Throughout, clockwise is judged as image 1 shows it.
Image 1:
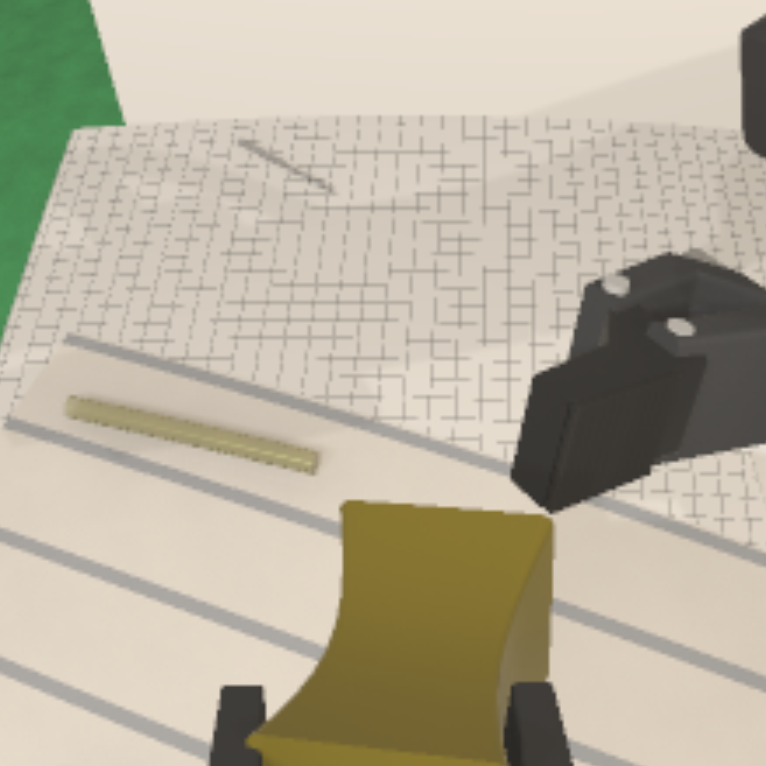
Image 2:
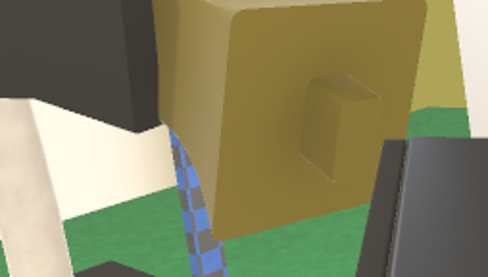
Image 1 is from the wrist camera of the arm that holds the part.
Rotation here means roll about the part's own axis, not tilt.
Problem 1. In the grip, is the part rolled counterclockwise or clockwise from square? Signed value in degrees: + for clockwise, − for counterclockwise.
-5
